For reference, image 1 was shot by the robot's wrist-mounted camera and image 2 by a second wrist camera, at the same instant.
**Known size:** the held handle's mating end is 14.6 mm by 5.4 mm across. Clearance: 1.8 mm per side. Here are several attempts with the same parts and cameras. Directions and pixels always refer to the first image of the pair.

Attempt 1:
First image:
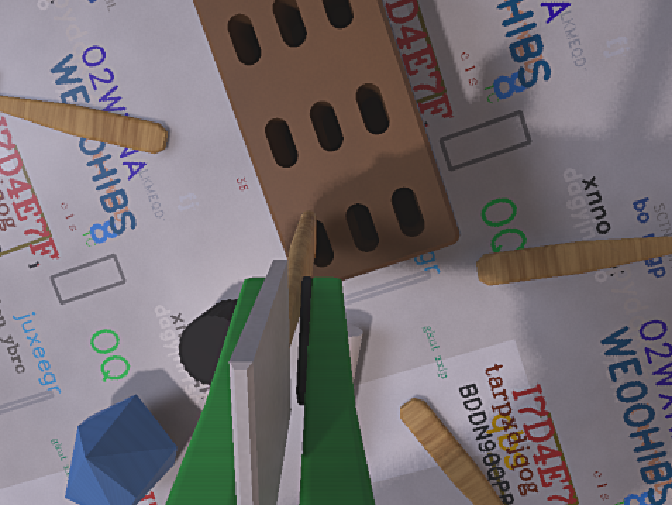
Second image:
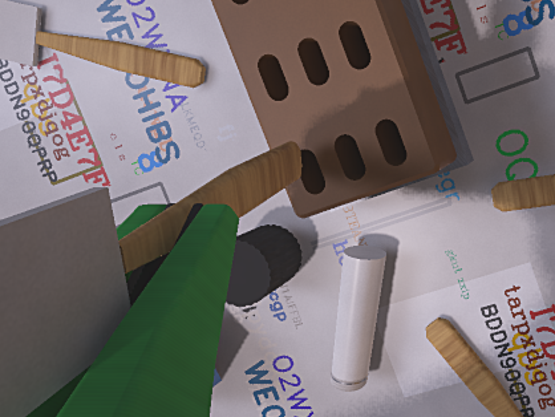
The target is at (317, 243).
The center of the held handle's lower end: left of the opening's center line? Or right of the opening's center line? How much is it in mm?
2 mm left
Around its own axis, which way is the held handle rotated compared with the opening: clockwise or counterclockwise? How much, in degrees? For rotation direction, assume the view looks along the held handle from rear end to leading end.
20° clockwise

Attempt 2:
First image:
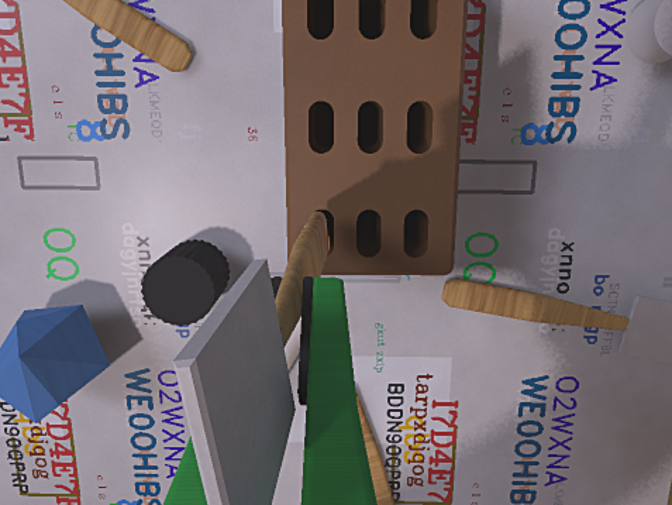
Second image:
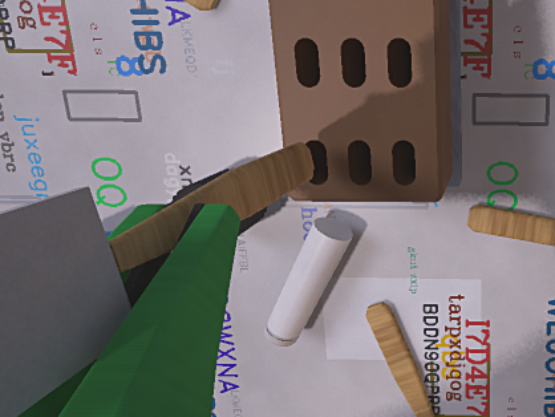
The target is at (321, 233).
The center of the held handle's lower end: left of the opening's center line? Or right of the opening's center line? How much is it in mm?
0 mm
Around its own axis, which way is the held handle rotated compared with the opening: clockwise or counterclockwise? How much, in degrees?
9° counterclockwise
